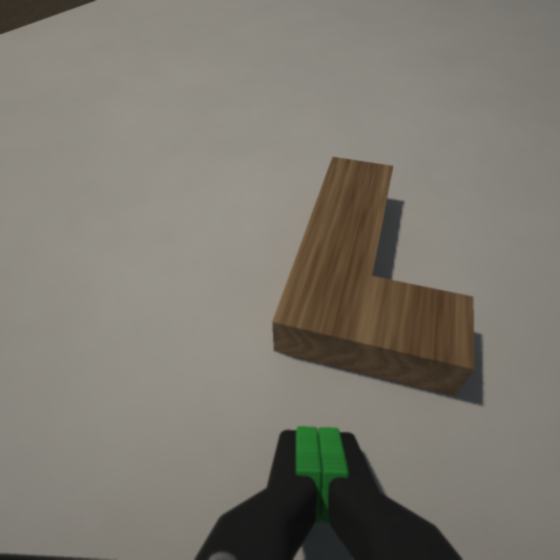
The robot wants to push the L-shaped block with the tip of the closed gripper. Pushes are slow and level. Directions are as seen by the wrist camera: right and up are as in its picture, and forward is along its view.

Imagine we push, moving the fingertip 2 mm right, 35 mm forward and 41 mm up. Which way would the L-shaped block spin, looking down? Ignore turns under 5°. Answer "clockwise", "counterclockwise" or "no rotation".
clockwise
